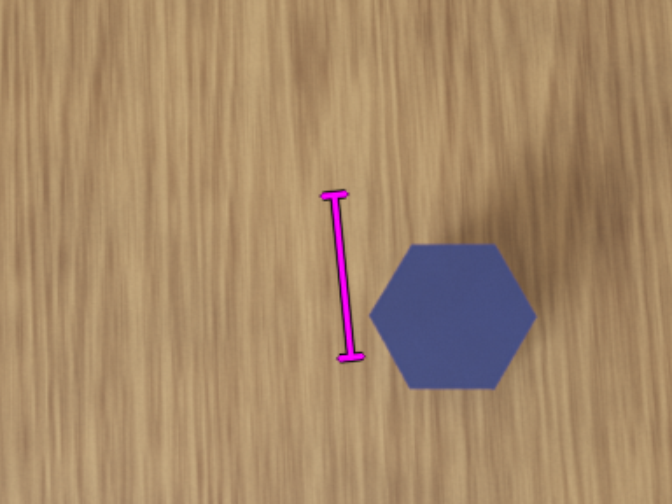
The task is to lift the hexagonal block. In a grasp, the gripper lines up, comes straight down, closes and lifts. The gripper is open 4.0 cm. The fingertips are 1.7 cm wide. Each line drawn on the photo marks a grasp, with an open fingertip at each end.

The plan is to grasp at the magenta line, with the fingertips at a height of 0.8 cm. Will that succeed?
No
